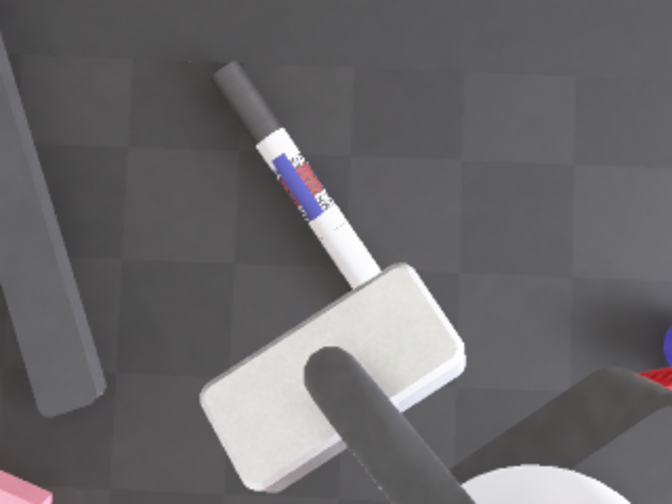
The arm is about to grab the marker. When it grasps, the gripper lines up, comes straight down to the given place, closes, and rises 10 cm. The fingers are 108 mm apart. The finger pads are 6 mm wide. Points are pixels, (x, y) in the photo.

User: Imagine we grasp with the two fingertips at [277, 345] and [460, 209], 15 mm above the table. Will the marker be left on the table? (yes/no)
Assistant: yes
